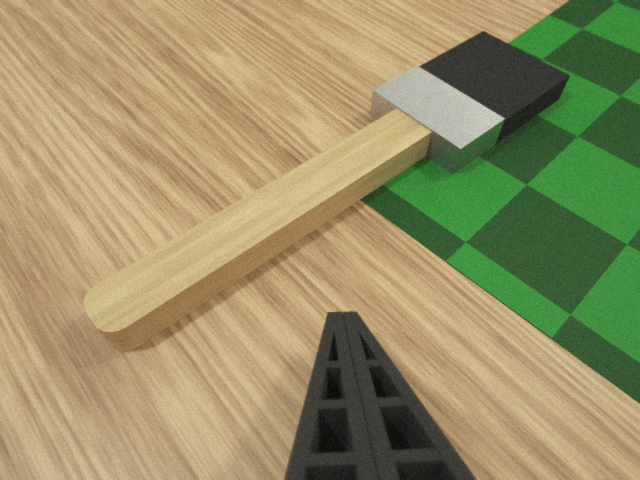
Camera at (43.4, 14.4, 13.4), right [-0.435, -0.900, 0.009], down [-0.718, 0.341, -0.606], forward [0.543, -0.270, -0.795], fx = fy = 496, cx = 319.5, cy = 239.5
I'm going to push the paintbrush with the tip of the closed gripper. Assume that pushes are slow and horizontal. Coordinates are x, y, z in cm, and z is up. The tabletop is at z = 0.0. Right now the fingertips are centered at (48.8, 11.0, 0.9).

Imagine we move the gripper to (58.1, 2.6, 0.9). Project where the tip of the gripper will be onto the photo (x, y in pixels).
(416, 75)

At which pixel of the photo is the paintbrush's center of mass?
(396, 140)

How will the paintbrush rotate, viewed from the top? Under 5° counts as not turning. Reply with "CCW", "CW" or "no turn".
no turn
